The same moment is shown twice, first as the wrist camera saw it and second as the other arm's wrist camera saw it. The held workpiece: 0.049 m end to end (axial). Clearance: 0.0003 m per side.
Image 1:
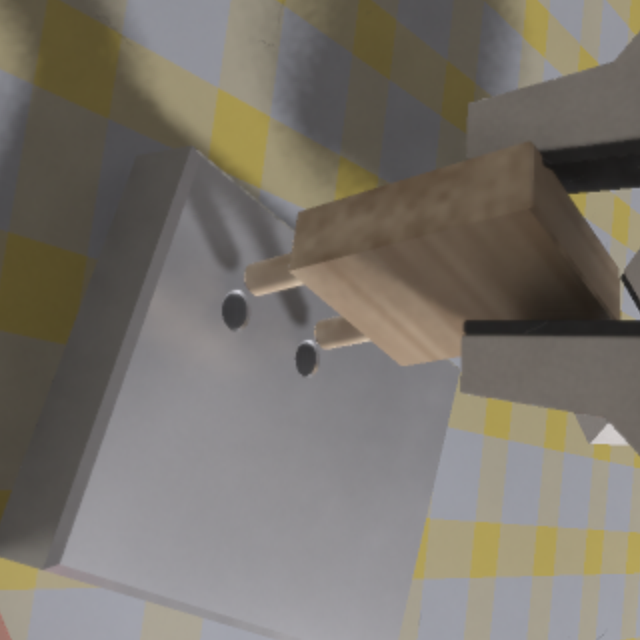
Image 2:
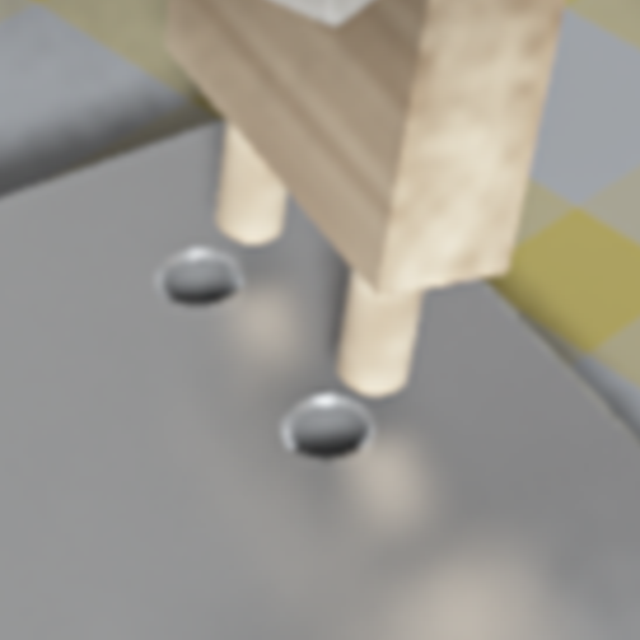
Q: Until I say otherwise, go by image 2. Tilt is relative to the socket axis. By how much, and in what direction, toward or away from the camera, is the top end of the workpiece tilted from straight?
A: 5° away from the camera
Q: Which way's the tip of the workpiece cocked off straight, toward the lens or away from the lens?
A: Toward
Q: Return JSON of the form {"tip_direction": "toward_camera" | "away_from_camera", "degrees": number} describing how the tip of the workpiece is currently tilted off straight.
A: {"tip_direction": "toward_camera", "degrees": 5}
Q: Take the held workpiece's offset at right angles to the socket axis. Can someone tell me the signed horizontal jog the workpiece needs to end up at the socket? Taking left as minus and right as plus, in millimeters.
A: -3.6 mm
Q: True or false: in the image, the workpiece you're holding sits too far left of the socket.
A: False
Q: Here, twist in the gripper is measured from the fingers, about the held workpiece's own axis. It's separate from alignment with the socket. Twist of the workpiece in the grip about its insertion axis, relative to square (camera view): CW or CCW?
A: CW
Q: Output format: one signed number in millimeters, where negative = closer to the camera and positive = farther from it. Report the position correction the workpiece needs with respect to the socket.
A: -2.8
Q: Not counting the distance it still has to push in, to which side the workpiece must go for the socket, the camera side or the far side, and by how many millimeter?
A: To the camera side, 2.8 mm.
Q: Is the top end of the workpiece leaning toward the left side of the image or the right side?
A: Right side
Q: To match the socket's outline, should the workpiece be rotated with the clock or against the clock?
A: against
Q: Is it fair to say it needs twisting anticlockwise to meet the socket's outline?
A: Yes
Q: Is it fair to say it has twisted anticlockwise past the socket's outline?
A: No
